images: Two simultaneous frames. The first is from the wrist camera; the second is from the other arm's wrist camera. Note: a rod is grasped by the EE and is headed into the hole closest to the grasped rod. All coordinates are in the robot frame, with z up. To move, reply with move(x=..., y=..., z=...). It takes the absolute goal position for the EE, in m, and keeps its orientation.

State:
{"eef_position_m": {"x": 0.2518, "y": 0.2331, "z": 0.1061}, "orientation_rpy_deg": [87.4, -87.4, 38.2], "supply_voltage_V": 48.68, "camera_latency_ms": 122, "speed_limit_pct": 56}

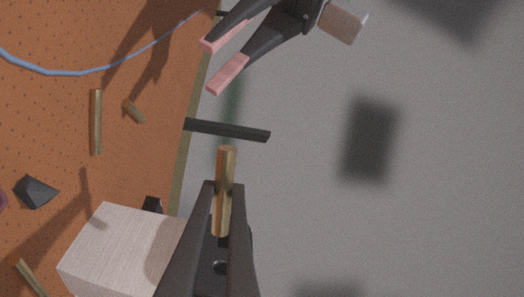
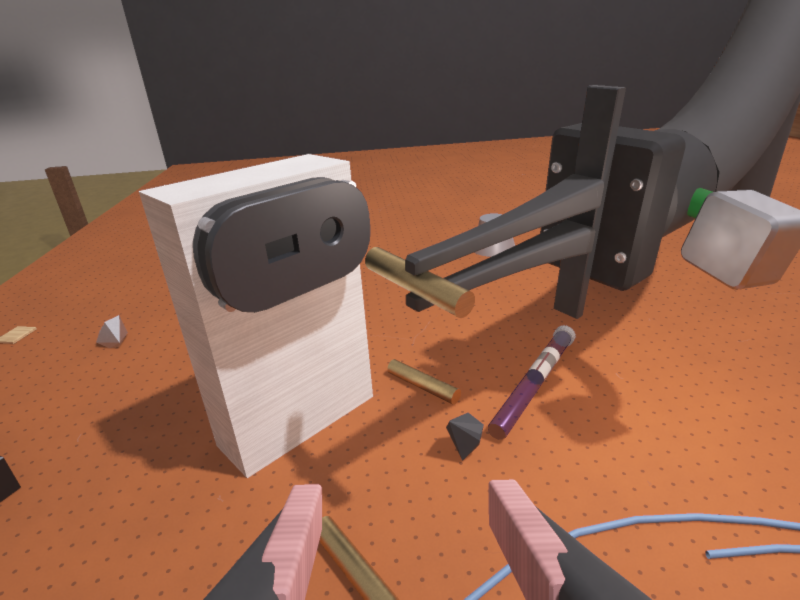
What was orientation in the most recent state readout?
[87.4, -87.4, 38.2]
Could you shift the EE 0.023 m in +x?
move(x=0.2748, y=0.2331, z=0.1061)
